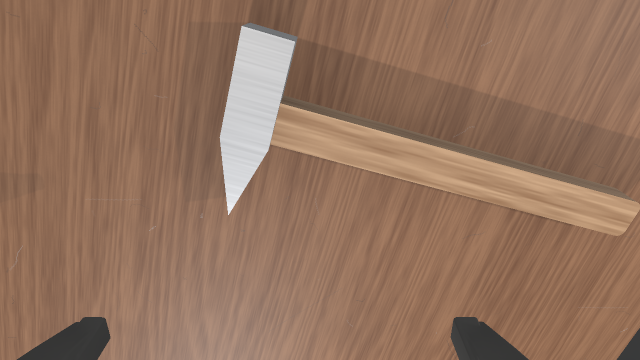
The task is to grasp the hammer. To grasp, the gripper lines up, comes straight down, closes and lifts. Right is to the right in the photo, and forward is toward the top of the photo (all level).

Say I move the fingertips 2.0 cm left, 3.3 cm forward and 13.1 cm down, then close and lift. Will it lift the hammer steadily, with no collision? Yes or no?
Yes

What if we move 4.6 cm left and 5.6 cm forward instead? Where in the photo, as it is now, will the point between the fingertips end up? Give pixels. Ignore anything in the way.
(41, 110)

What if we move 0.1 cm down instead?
(280, 325)

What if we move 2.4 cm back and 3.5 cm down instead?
(291, 308)

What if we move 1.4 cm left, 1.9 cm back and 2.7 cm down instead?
(246, 314)
